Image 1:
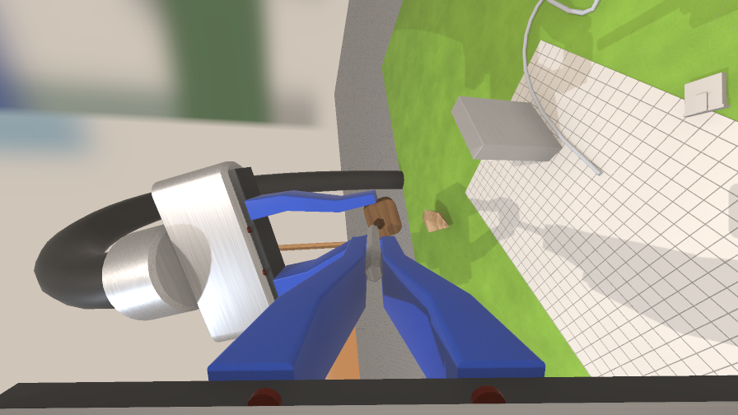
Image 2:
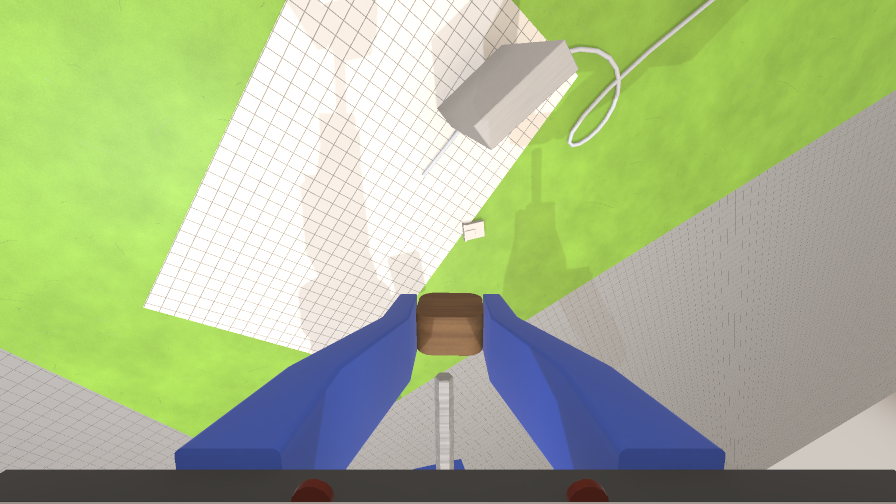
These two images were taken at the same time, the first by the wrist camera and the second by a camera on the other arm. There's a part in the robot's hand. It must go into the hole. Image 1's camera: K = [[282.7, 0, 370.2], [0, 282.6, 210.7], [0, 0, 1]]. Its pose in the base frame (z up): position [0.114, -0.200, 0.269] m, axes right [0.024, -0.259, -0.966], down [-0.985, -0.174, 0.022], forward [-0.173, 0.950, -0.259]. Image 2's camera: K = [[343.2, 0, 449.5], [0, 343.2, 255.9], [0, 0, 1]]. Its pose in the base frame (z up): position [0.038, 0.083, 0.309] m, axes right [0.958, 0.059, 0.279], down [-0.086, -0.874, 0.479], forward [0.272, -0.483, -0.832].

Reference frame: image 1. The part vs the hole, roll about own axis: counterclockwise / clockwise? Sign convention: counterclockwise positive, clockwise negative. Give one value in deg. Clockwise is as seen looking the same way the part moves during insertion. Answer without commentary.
-3
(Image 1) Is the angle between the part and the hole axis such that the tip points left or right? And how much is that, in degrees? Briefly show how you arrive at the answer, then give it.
Tip at (373, 229)
50 mm back along its center line: (373, 255)
If it were straight, that would be at (377, 254)
The difference has a component of 4.3 px left
At about 2.03 px/mm, that's 4.3 / 2.03 = 2.1 mm
Its tail end leans asin(2.1 / 50) = 2° that way, so its tip points right
Final answer: Right, 2 deg
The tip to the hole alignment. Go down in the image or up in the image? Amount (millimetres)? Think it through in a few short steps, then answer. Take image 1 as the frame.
Tip at (373, 229), hole at (379, 223)
Gap along the axis ≈ 11.3 mm
Pushed straight in, it lands at (372, 226)
Its miss has a component of 2.2 px down in the image
Scale that way ≈ 1.38 px/mm
Offset = 2.2 / 1.38 = 1.6 mm
Final answer: Up, 1.6 mm
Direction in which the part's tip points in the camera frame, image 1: [0.01, -0.18, 0.98]
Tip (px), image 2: (443, 376)
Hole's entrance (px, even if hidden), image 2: (444, 344)
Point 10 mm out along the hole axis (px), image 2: (444, 365)
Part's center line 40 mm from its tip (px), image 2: (444, 459)
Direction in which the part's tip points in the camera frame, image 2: [-0.01, -0.97, -0.24]
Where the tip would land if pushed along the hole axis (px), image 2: (443, 351)
